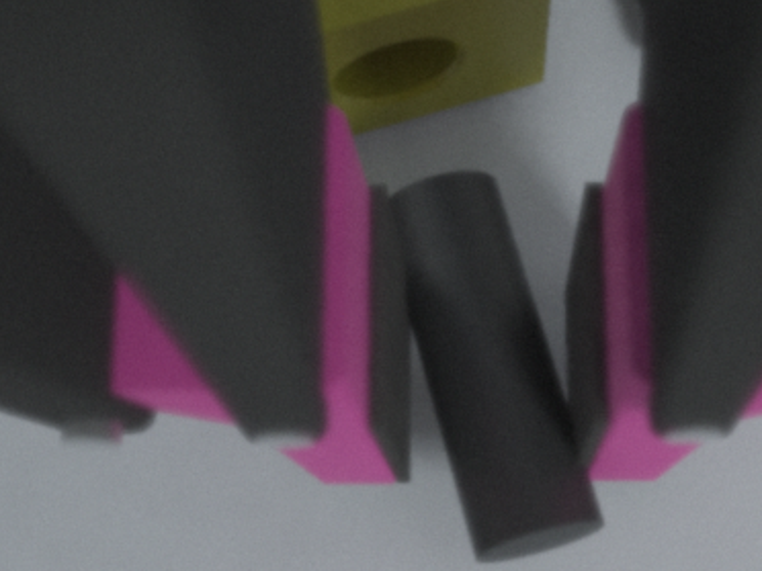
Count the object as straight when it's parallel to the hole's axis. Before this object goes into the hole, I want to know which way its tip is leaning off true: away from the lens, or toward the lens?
Away from the lens
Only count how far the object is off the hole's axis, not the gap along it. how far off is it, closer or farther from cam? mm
closer, 0.9 mm
